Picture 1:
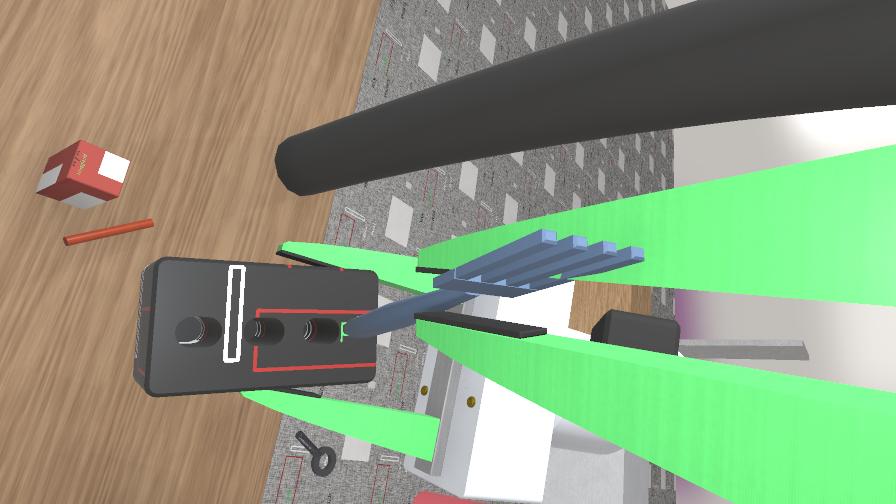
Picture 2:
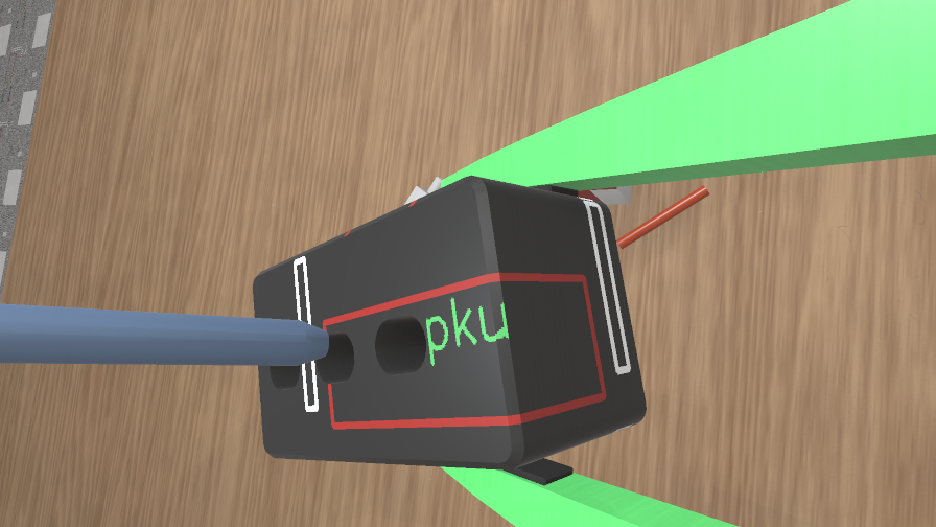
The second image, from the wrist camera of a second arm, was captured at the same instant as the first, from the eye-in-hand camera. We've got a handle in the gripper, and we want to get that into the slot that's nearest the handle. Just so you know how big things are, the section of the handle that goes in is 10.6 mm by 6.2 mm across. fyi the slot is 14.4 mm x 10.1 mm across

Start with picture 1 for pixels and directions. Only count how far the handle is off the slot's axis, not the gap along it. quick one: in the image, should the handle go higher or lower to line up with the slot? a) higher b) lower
b
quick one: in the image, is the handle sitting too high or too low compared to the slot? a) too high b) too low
a
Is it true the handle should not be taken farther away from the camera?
Yes
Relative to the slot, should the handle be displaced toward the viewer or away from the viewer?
Toward the viewer
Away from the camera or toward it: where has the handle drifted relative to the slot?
Away from it
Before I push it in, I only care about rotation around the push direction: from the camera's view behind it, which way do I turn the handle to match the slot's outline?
Counterclockwise
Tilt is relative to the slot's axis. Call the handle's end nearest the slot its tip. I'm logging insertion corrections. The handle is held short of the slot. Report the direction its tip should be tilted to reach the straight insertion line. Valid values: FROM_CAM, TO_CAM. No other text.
TO_CAM
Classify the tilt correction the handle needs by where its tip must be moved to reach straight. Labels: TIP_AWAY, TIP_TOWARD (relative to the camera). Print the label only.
TIP_TOWARD
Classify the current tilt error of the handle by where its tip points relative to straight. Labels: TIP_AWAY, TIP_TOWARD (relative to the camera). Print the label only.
TIP_AWAY
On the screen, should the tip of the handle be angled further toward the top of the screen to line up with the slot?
Yes
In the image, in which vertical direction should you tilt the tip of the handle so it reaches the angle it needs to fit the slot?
Up
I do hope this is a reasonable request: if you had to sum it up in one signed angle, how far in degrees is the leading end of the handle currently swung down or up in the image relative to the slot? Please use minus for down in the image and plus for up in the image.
-6°
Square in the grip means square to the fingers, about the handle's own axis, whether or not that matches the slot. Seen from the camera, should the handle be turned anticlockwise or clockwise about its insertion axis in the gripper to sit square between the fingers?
Anticlockwise
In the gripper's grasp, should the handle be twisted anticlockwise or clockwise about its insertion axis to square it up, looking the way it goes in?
Anticlockwise
